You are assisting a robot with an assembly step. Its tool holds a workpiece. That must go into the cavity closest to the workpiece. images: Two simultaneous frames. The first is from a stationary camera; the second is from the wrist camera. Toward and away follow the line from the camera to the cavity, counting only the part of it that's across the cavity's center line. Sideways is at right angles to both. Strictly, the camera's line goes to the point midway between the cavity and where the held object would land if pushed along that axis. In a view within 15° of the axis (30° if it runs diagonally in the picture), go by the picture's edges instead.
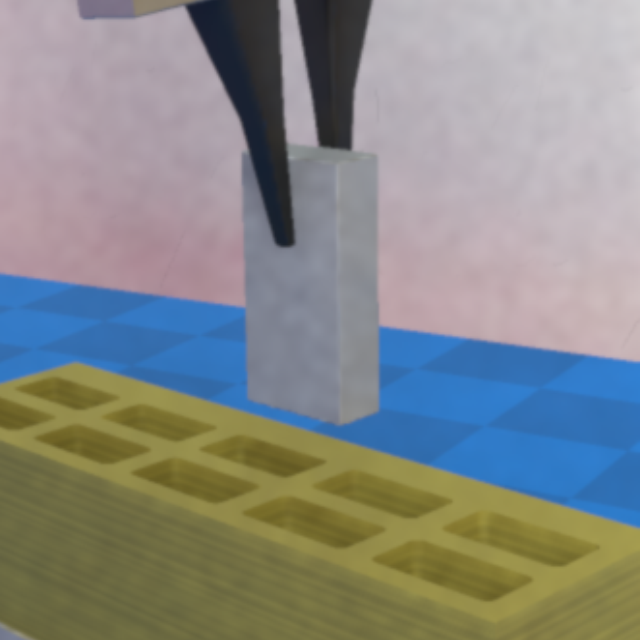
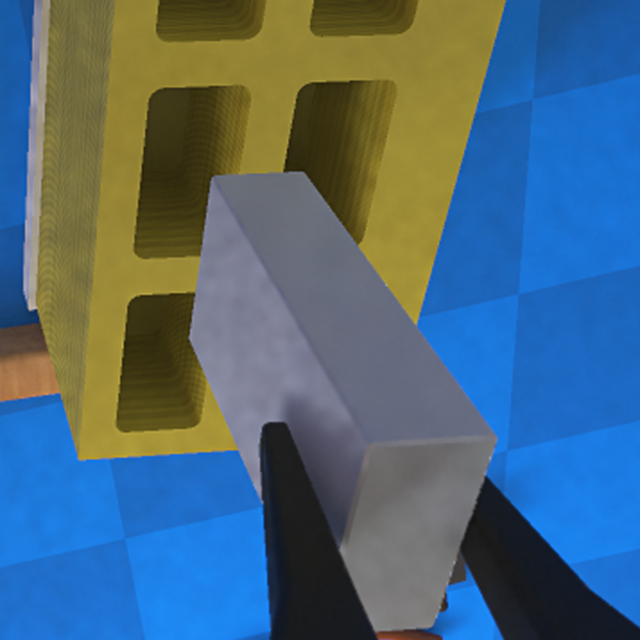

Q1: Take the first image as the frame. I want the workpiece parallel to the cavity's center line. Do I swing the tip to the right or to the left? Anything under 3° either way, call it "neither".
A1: neither

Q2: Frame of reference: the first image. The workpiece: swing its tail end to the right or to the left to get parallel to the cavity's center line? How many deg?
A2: 0°

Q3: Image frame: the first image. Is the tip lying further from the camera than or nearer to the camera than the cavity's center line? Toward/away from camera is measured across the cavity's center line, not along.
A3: Further
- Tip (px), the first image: (312,406)
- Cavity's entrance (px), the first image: (312,520)
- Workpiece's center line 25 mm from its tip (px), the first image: (310,306)
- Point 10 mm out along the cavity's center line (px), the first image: (312,482)
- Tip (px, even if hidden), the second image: (244,258)
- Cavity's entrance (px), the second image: (190,175)
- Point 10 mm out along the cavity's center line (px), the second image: (205,203)
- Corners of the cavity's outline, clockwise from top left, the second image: (149,88), (253,84), (226,254), (132,259)
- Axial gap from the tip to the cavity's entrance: 29 mm
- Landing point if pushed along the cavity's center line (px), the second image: (195,172)
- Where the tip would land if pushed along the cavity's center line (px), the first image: (313,519)

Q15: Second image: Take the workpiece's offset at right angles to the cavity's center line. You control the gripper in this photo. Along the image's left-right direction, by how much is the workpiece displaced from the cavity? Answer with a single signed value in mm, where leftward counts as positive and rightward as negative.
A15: -1 mm

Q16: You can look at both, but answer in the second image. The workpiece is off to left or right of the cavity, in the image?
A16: Right
